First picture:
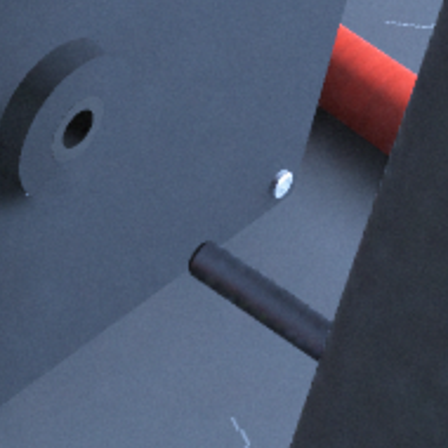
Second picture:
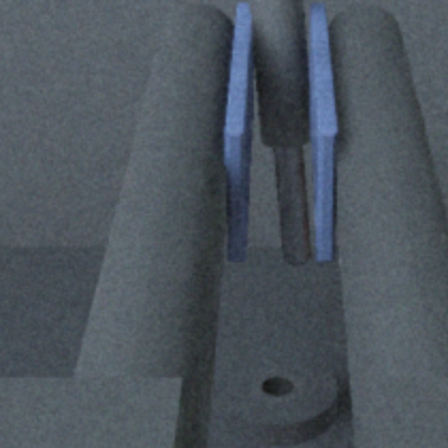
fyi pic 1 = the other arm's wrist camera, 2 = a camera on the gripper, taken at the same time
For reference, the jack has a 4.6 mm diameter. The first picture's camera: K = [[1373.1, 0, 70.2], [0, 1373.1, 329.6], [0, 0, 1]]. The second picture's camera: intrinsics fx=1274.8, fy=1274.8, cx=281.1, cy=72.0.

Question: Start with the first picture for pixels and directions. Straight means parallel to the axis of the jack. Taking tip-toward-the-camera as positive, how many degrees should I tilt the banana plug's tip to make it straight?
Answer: -5 degrees

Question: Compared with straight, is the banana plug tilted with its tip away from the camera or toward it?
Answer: It's tilted with its tip toward the camera.

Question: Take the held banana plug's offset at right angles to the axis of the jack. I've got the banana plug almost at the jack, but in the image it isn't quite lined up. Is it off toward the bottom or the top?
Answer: bottom

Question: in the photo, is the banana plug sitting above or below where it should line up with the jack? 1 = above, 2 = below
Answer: 2
